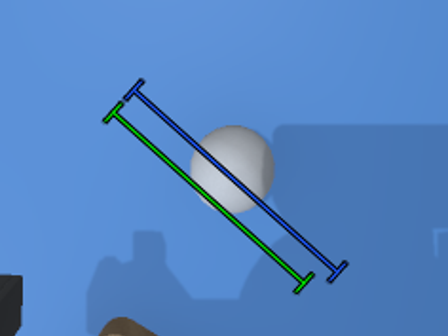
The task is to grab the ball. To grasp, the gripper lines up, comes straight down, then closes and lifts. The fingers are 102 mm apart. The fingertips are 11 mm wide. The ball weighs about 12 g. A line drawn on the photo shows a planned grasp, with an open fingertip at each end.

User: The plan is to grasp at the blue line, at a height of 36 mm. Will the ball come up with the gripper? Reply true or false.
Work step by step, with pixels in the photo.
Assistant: Open fingertips: [133, 90] and [337, 272]
Way in: clear.
Between the pads: nothing. They close 2 mm short of it.
Answer: false
